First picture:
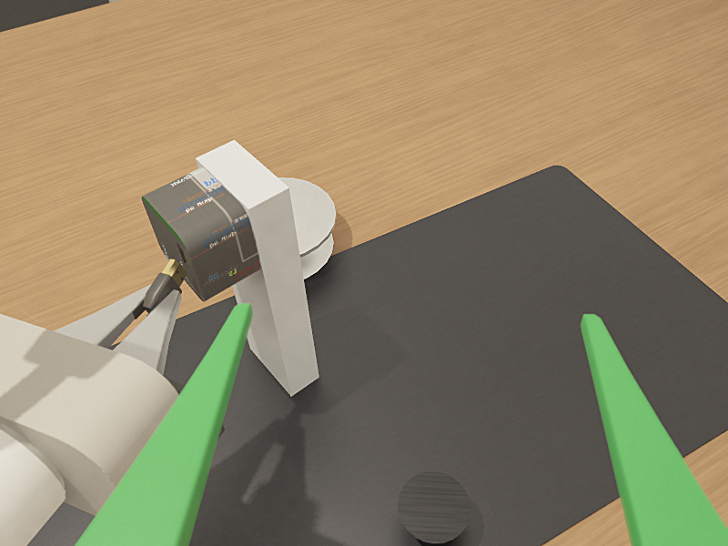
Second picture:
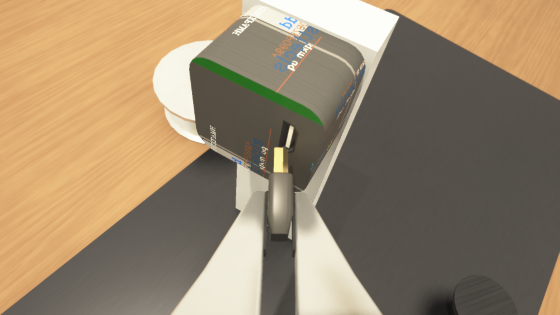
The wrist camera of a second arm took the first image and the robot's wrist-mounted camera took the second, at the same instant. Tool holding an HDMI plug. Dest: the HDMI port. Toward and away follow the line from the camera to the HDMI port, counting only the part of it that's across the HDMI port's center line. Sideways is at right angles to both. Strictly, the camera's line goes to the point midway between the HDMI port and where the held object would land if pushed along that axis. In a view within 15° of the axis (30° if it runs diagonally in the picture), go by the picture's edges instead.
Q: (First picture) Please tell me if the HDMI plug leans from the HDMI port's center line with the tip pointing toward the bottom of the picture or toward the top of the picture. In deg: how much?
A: 27 deg up
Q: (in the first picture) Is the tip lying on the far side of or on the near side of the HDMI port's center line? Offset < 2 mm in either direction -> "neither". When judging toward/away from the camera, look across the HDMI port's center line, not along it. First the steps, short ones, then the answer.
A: The first picture: tip at (180, 267), HDMI port at (183, 256)
The second picture: tip at (280, 156), HDMI port at (288, 138)
Let g be the gap along the axis, d the offset away from the first picture's camera, and s the offset downward in the first picture
s ≈ 4.4 mm
In the first picture it looks 4.0 mm out along the axis: 0.98 g + 0.19 d = 4.0
In the second picture it looks 1.3 mm across the axis (right is positive): -0.52 d + 0.85 s = 1.3
Solving: g = 3.2 mm, d = 4.7 mm
Answer: Far side
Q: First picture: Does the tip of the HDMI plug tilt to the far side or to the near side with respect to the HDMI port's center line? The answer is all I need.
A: Far side
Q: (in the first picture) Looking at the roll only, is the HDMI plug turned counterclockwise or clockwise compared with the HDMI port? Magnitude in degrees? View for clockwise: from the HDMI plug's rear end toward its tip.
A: 3 deg counterclockwise
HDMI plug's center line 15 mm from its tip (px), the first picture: (164, 291)
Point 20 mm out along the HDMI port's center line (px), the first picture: (146, 275)
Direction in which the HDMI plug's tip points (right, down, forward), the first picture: [0.37, -0.80, 0.48]
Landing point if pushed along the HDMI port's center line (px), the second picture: (285, 149)
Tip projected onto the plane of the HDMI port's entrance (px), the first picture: (185, 264)
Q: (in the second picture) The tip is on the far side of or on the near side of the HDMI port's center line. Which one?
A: Far side
